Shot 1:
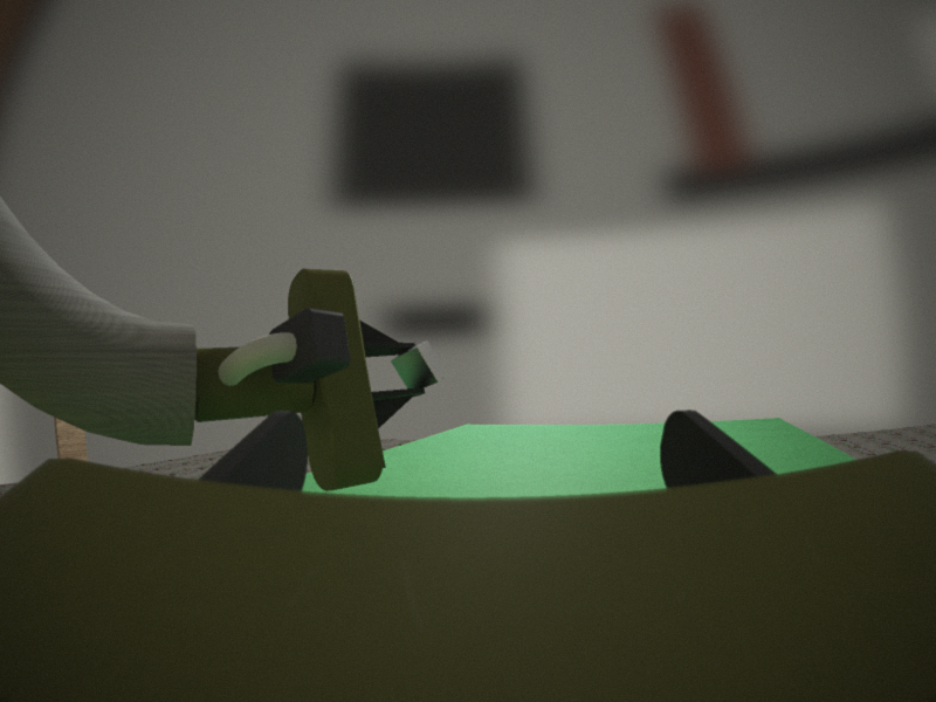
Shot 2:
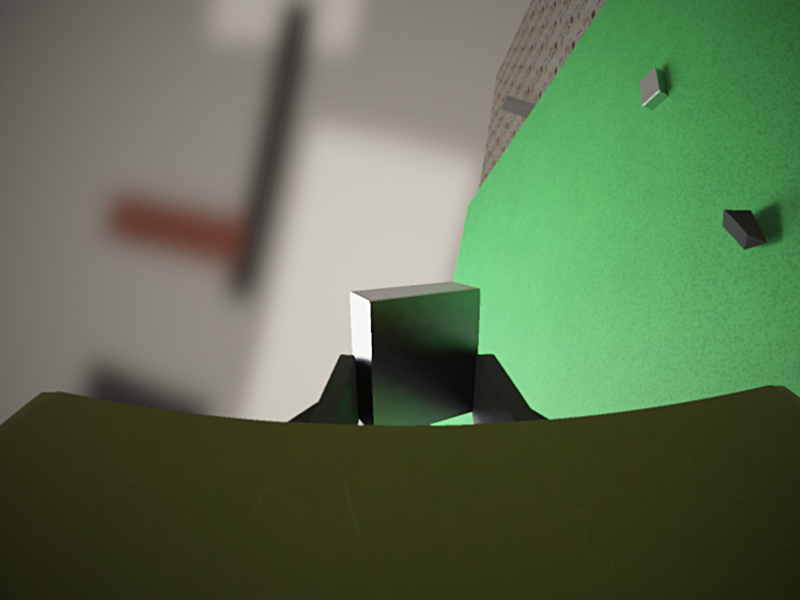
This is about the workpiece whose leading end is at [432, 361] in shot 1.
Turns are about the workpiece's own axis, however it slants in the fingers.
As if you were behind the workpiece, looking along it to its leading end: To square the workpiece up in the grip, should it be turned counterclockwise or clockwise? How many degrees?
26° counterclockwise
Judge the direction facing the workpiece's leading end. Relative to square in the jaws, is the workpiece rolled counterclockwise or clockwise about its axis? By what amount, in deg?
26° counterclockwise
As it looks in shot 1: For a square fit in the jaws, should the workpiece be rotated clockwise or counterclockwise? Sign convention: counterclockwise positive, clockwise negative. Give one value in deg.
-26
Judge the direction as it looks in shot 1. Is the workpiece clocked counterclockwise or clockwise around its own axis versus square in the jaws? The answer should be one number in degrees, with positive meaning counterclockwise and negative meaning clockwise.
26
